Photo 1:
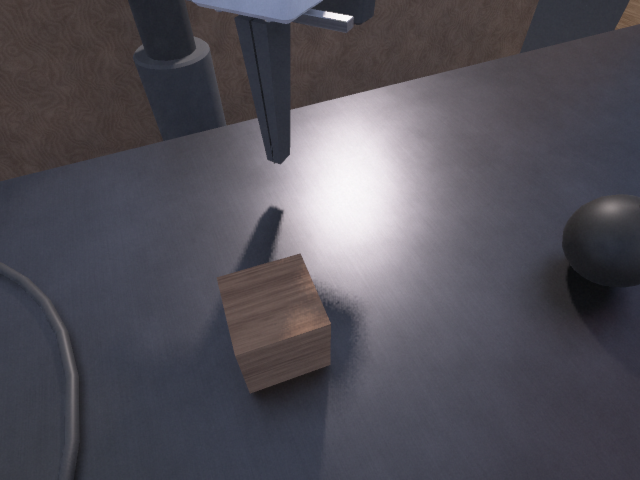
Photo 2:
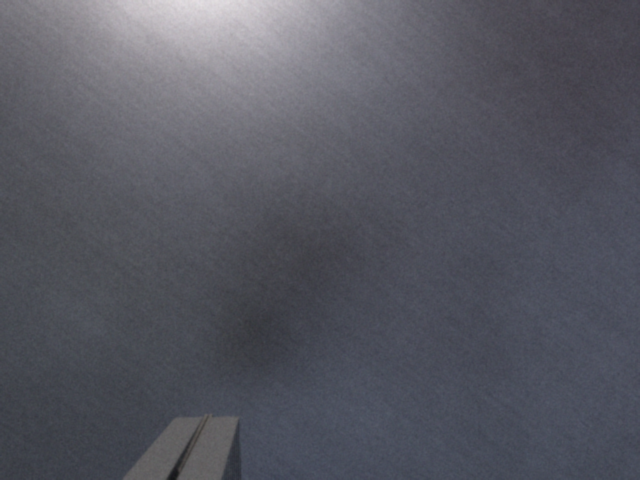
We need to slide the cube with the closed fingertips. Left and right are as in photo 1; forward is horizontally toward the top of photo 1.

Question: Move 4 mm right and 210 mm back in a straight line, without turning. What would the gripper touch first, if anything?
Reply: The cube
